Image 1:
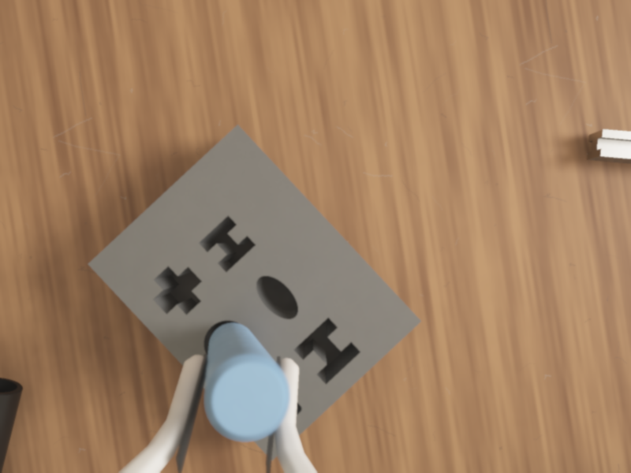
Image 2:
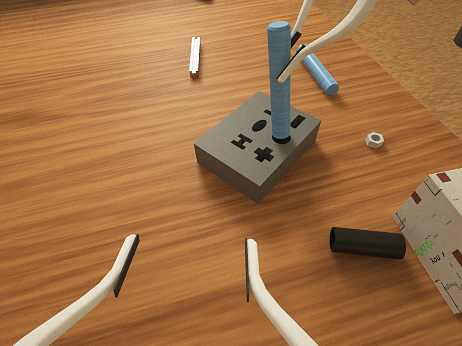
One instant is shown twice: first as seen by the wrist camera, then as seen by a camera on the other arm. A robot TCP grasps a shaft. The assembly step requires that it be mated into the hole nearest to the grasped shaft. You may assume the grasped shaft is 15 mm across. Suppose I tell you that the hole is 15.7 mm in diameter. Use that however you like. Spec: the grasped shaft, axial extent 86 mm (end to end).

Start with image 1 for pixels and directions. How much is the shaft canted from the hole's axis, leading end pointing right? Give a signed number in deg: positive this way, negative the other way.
-10
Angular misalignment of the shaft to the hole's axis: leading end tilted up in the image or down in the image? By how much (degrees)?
Down, 5°
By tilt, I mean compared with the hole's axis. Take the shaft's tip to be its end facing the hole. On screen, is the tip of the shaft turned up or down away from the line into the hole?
down
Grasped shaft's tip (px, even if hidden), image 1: (231, 345)
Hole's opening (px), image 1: (227, 343)
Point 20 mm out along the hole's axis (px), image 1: (216, 357)
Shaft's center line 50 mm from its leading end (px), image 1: (238, 368)
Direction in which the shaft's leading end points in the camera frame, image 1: [-0.19, 0.09, 0.98]
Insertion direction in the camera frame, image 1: [0.00, 0.00, 1.00]
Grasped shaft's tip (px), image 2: (281, 134)
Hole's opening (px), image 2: (281, 137)
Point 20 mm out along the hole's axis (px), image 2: (284, 119)
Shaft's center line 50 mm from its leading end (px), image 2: (279, 77)
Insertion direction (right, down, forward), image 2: [0.03, 0.61, 0.79]
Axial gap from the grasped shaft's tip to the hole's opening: 1.4 mm
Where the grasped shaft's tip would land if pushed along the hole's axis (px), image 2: (281, 135)
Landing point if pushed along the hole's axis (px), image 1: (232, 344)
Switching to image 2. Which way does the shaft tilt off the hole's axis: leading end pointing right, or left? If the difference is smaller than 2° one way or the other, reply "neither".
Right
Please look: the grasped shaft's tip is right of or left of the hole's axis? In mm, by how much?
Left, 0.4 mm
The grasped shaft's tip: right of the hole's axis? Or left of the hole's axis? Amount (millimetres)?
Left, 0.4 mm
